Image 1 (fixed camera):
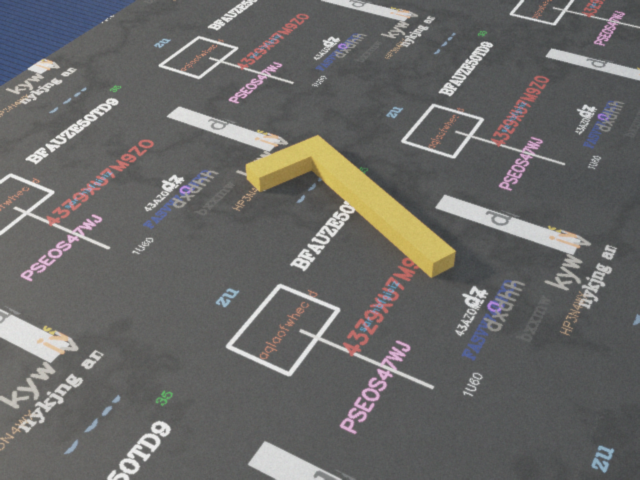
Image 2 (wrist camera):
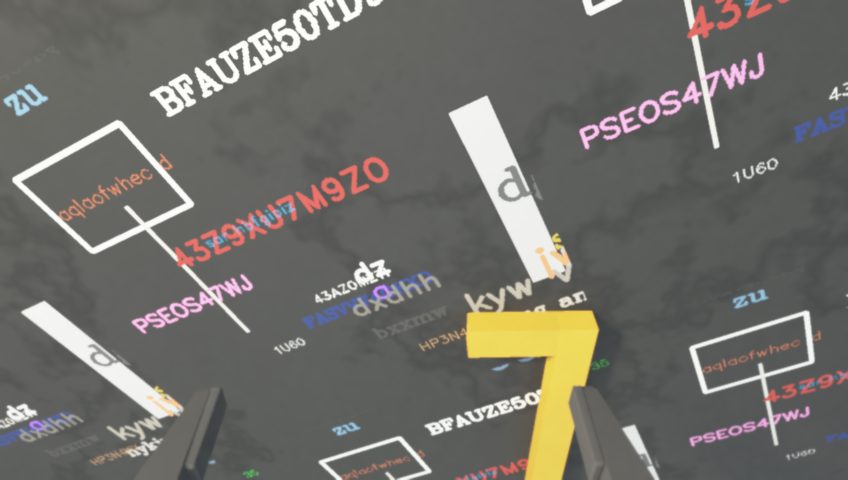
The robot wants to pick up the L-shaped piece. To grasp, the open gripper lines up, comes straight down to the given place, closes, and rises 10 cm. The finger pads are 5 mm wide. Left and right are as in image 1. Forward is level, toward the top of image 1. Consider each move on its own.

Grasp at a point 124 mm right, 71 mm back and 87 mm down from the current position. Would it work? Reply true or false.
false

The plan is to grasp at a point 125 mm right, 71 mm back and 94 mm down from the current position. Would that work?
Yes.

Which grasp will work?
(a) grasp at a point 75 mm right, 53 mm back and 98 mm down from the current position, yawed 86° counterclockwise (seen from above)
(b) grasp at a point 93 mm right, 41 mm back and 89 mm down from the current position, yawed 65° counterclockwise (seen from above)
(a)

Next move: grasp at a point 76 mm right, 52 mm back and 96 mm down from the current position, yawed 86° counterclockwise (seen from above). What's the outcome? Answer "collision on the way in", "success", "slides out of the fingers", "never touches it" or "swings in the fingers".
success

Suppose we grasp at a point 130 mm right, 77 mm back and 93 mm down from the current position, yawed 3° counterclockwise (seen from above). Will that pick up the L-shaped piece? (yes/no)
yes

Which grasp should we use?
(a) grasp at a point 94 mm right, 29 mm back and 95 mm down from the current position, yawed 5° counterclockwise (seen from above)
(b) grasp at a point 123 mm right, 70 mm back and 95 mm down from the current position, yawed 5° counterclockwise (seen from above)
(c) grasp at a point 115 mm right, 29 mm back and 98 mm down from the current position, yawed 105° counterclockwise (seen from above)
(b)

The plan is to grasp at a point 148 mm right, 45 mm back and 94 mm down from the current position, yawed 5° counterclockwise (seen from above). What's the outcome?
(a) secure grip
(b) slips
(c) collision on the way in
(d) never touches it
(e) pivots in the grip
c

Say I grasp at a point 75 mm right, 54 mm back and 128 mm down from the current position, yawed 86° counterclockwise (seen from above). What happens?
A finger hits the table on the way in.
